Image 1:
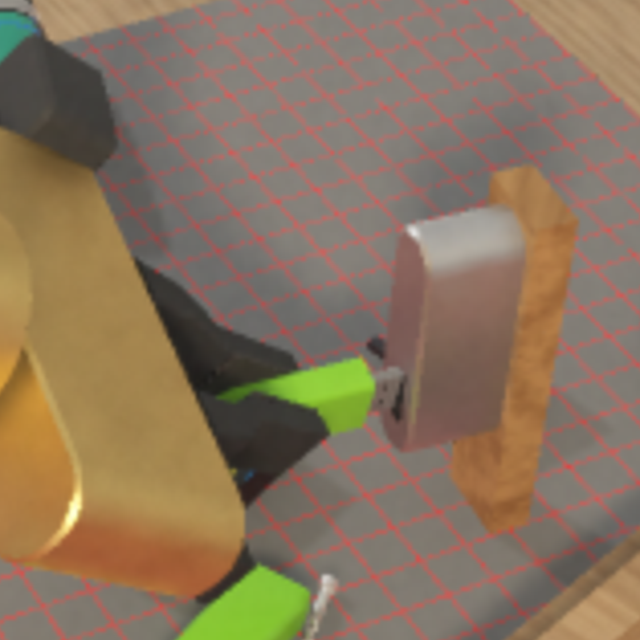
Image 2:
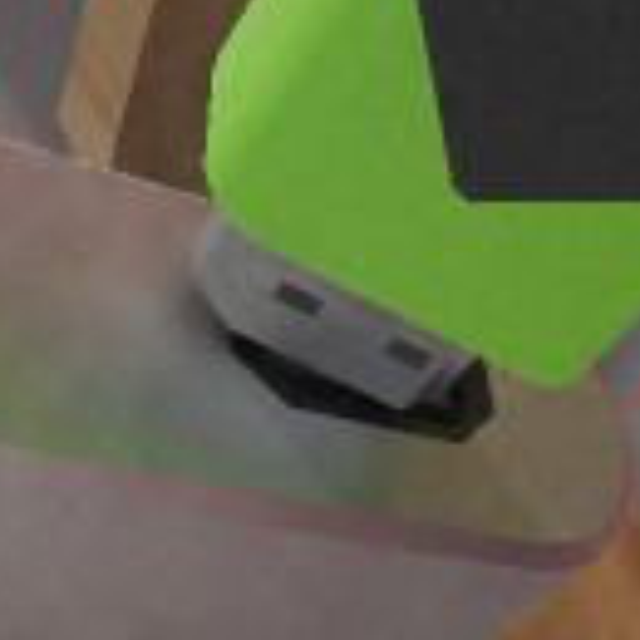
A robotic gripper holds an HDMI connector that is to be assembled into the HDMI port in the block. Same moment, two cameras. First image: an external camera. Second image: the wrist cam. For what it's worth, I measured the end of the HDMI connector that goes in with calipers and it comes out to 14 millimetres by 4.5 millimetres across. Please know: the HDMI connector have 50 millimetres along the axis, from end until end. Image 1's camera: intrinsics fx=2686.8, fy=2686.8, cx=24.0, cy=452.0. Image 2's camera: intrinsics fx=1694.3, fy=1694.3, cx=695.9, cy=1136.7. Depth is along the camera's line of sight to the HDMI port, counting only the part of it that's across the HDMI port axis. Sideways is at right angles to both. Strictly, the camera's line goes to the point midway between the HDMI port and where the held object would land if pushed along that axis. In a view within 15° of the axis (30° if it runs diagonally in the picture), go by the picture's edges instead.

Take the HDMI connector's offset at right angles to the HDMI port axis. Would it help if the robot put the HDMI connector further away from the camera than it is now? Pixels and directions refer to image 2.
Yes

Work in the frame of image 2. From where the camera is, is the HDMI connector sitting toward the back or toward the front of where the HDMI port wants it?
front

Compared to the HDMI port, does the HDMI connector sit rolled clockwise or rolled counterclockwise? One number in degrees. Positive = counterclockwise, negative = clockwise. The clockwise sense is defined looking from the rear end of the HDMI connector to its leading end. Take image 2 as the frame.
-14

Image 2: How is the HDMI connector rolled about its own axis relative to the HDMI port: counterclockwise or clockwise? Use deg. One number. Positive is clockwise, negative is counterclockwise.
14

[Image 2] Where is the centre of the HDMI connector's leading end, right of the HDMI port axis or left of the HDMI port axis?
Left
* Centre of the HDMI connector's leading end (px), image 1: x=394, y=384
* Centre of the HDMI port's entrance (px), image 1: x=397, y=392
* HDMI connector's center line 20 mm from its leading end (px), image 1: x=322, y=402
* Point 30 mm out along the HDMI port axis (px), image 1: x=288, y=419
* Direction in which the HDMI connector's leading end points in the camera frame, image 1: [0.94, -0.23, 0.24]
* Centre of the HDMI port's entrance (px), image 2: x=367, y=369
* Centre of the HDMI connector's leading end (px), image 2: x=318, y=336
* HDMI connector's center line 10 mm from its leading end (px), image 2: x=413, y=220
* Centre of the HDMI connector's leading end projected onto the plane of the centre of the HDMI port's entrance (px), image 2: x=308, y=348
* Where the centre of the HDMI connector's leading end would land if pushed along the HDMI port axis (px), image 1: x=398, y=383
